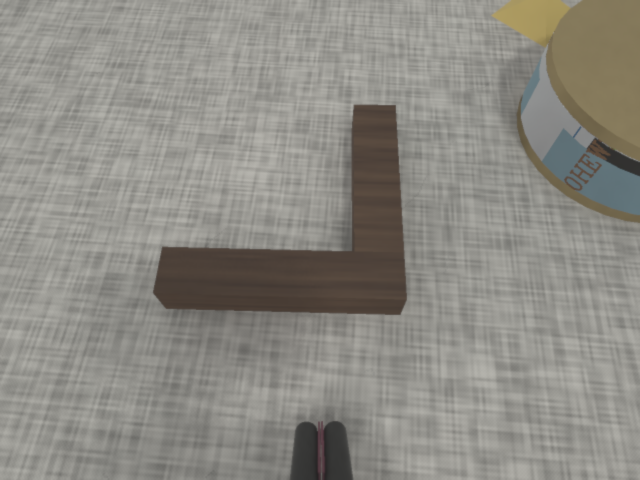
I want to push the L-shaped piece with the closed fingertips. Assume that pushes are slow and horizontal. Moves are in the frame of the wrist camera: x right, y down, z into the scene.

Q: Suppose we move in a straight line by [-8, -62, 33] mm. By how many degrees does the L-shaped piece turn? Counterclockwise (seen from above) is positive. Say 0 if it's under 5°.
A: -11

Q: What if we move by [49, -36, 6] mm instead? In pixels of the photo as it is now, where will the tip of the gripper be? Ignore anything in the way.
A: [487, 314]
